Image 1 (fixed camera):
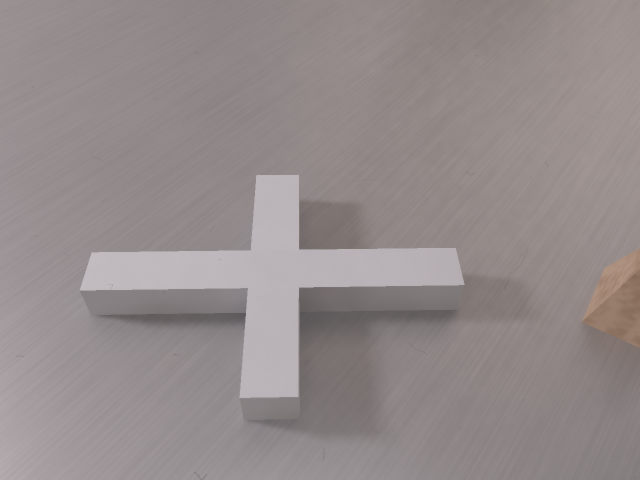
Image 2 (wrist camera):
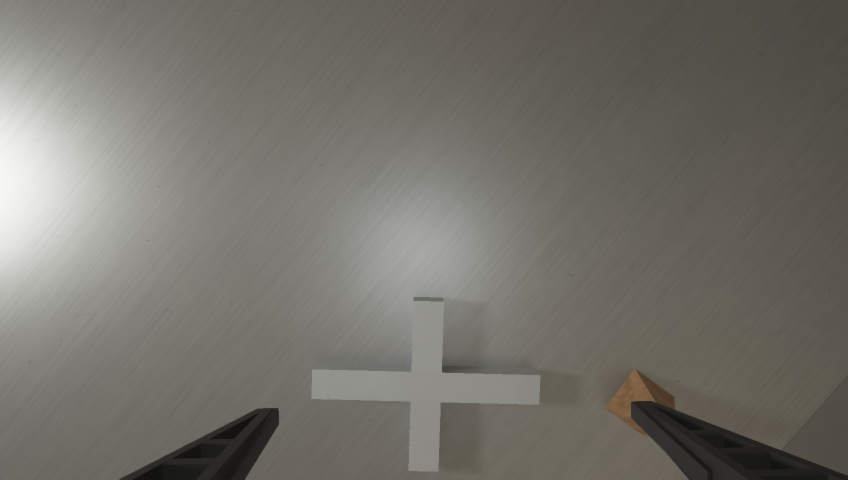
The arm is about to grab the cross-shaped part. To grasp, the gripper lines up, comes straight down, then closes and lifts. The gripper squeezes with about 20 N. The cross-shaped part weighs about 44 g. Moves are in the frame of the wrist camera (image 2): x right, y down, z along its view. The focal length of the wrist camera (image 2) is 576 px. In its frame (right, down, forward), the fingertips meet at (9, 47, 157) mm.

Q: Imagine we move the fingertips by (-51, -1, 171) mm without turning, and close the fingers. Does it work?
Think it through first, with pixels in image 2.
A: Open fingertips: (264, 321) and (433, 318)
Their height above the table: 6 mm
Way in: a finger hits the cross-shaped part at (434, 318).
Answer: No.

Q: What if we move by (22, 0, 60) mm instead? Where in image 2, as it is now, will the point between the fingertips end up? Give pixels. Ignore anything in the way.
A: (504, 364)

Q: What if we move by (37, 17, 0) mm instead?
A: (592, 476)
